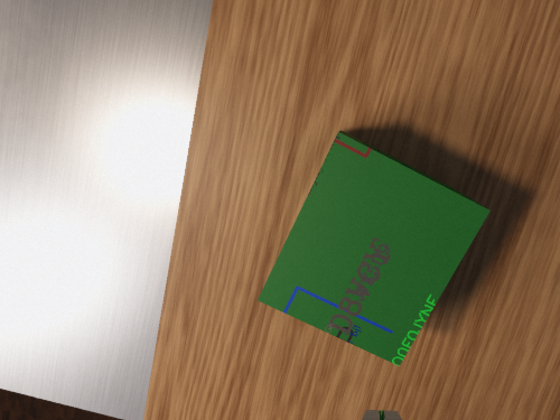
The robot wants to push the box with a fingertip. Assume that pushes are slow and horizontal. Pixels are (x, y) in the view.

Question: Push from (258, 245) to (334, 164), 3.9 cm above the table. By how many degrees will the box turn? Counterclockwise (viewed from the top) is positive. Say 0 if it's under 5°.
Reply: -11
